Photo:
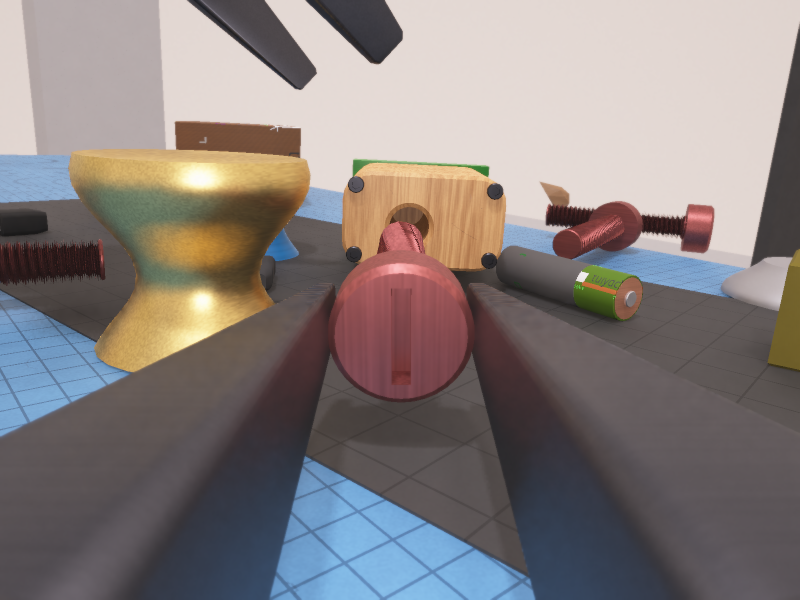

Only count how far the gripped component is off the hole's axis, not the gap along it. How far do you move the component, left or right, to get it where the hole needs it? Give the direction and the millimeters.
3.5 mm right
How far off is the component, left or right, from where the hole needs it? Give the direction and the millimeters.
3.5 mm left
